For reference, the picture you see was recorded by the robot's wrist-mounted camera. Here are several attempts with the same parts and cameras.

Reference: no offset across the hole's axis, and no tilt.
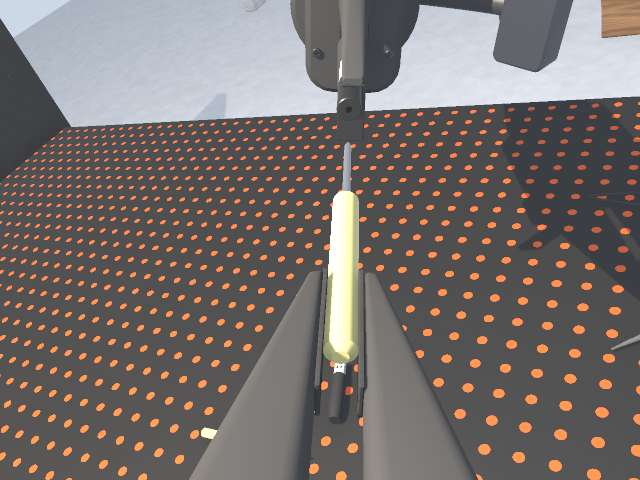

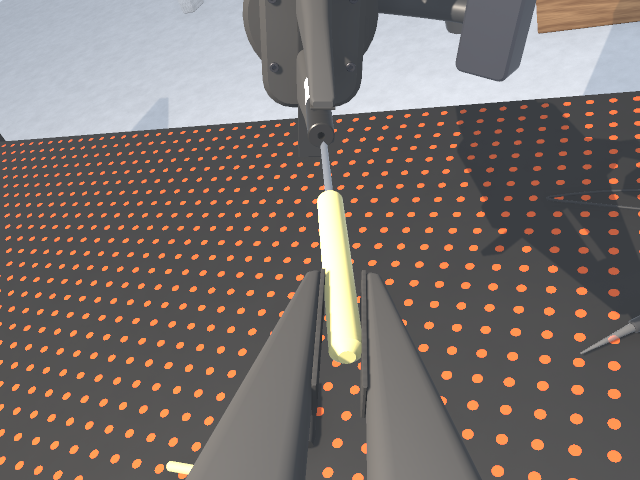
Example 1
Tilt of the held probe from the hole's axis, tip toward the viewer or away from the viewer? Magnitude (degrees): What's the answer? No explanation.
0°
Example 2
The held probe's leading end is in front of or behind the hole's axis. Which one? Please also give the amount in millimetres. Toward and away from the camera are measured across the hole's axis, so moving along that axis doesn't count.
In front, 1 mm
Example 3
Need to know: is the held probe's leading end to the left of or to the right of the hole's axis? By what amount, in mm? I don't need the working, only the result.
Right, 1 mm
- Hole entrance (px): [321, 135]

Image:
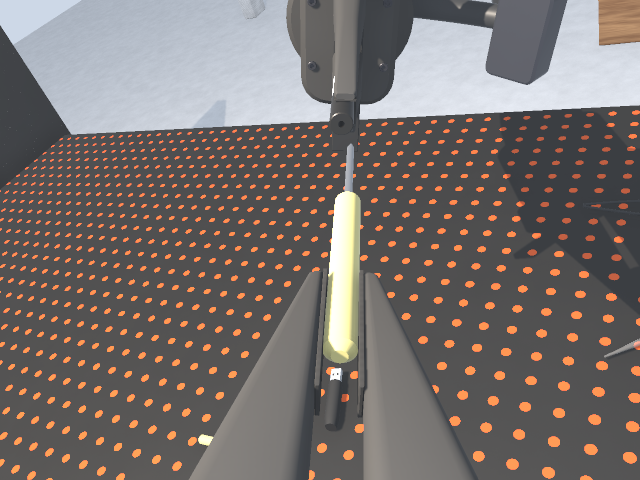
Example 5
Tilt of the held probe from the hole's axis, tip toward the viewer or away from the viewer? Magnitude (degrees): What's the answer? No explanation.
0°
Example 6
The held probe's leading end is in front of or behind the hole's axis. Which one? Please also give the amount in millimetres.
In front, 6 mm
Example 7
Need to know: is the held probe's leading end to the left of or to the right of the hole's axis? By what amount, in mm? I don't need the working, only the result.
Right, 4 mm
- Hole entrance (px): [341, 124]

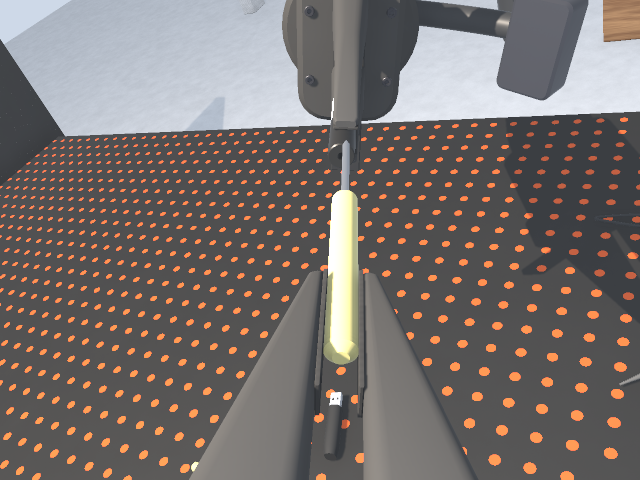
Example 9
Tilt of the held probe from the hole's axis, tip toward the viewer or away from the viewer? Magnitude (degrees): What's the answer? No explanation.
0°
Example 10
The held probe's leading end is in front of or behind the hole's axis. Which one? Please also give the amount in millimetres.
In front, 6 mm
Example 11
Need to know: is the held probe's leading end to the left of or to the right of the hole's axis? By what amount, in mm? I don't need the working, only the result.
Right, 1 mm
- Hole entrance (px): [341, 156]

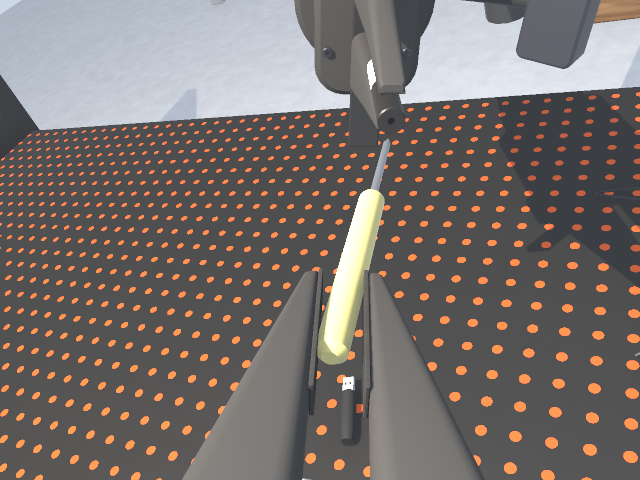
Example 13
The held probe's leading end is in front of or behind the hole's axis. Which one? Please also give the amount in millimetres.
Behind, 6 mm
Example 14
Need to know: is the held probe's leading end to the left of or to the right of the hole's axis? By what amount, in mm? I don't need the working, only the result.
Left, 2 mm
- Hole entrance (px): [391, 121]

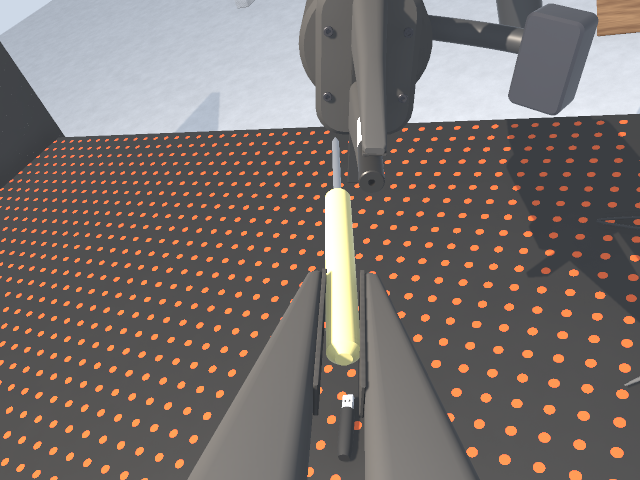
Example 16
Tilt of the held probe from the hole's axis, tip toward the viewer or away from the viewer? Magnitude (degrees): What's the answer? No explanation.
Toward, 1°
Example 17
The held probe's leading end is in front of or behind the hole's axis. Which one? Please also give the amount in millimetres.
In front, 19 mm
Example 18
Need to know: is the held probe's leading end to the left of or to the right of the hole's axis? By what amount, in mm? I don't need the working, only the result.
Left, 12 mm
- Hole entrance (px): [371, 182]

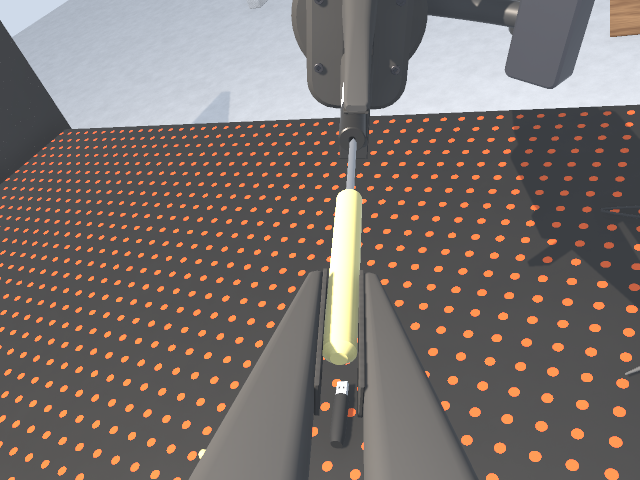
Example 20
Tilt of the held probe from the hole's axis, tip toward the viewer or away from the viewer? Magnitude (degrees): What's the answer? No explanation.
Toward, 1°
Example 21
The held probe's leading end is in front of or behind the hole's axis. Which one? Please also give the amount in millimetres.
In front, 3 mm
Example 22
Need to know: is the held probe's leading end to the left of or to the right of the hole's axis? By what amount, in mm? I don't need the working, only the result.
0 mm
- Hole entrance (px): [352, 139]

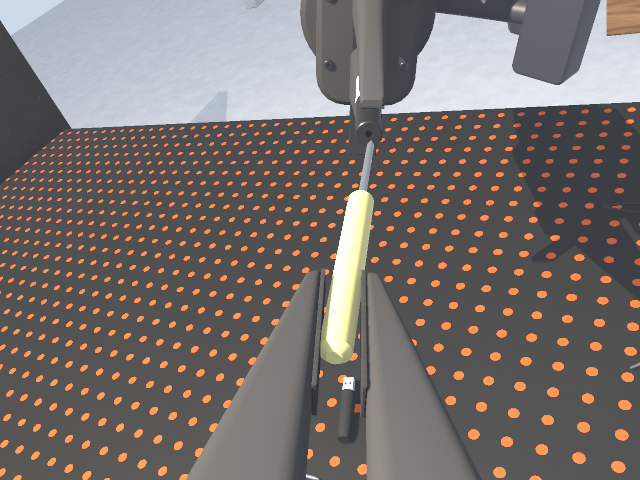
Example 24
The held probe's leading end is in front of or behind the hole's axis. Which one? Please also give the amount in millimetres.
In front, 2 mm
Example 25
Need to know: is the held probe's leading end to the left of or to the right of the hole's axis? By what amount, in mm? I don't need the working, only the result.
Right, 1 mm
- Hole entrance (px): [368, 134]
